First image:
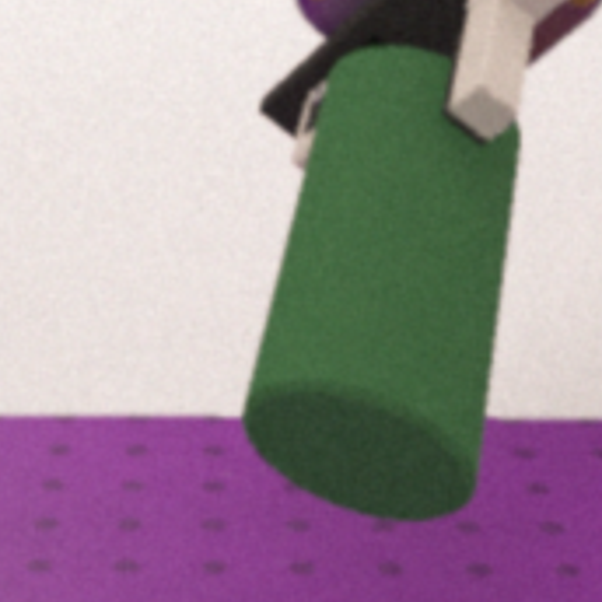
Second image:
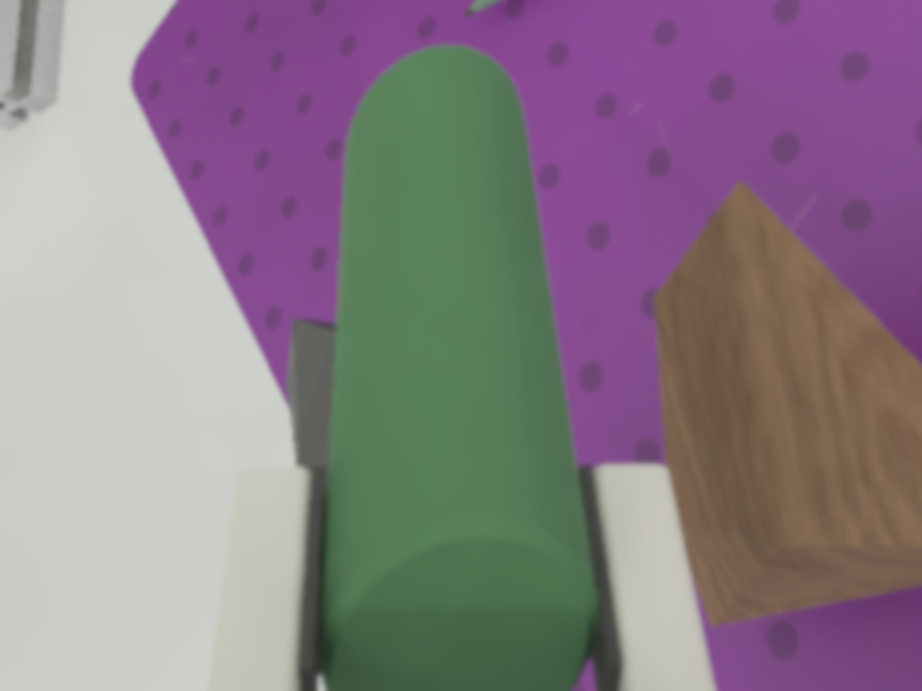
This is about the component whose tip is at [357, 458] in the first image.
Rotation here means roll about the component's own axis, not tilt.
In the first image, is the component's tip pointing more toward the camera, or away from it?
toward
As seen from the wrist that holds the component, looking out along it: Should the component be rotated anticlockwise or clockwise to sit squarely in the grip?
anticlockwise
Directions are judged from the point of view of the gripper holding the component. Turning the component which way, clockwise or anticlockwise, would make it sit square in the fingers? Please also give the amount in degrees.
anticlockwise, 11 deg
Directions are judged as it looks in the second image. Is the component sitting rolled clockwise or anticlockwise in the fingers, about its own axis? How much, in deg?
clockwise, 11 deg
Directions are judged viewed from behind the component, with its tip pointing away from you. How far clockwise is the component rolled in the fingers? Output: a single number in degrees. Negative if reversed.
+11
